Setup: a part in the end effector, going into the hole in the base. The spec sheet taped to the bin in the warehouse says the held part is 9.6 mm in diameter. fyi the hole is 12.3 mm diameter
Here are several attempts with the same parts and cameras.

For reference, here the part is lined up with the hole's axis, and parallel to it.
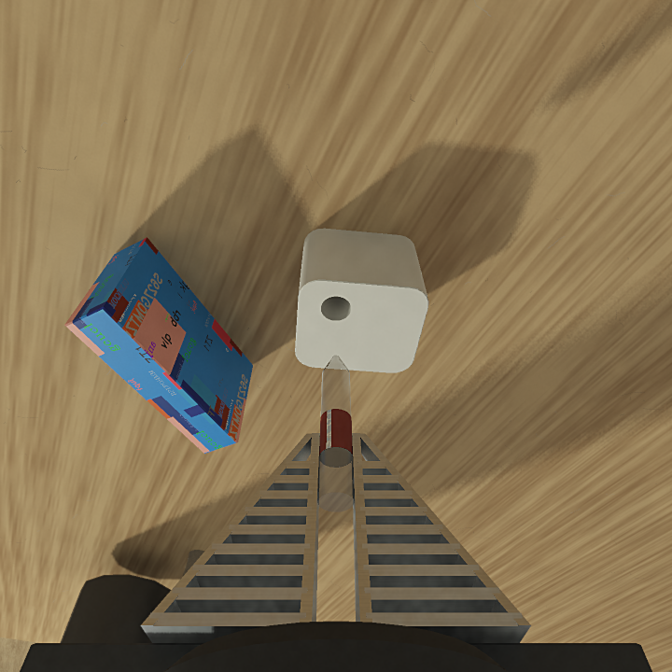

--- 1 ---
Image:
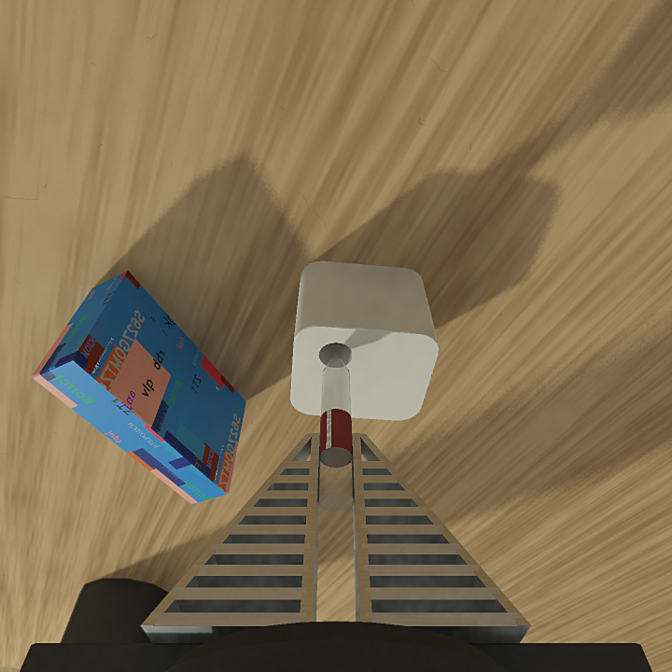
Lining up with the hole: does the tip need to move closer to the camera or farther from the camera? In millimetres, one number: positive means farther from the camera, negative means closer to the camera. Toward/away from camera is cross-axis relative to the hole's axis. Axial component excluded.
1
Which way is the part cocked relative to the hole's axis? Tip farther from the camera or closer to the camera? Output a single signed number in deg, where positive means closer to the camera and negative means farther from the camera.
0

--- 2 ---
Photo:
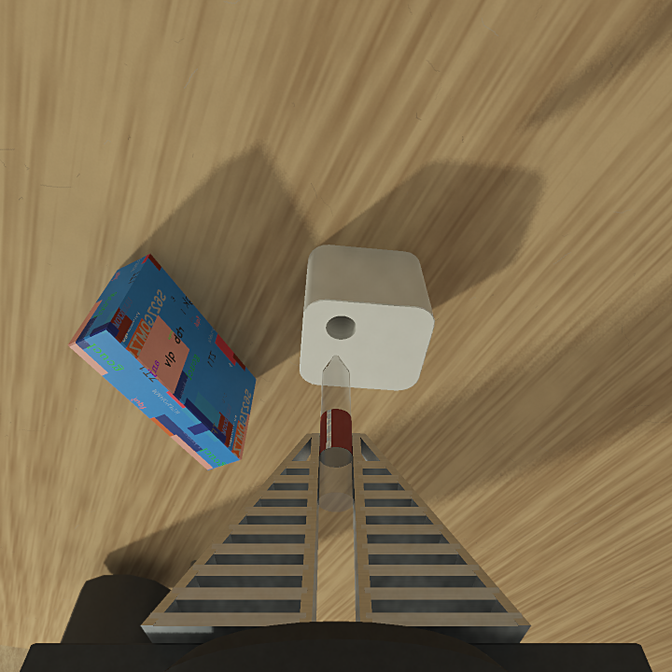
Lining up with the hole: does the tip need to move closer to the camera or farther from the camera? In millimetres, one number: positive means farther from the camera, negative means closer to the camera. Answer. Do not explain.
5
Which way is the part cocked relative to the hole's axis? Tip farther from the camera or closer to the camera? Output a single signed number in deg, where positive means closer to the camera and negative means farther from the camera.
0

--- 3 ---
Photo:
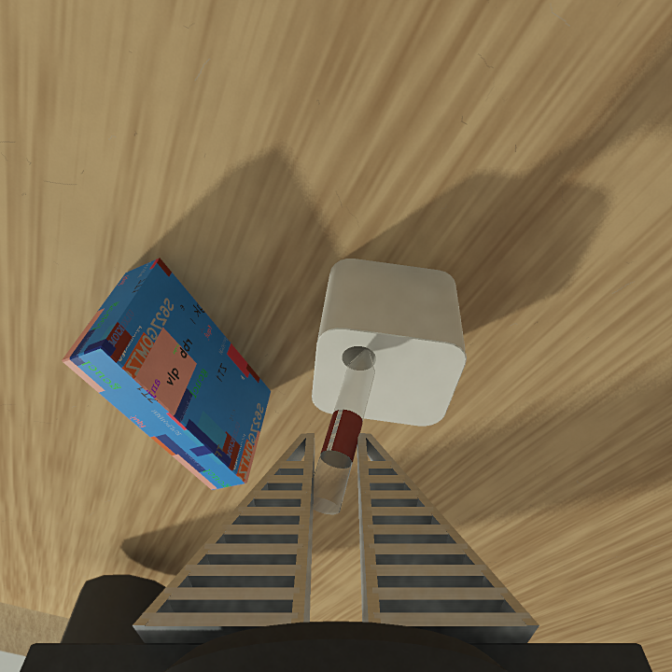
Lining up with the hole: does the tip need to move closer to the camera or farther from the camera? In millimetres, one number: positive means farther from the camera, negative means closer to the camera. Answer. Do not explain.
4
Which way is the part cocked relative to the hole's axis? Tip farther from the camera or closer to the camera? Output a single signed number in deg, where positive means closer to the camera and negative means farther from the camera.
5
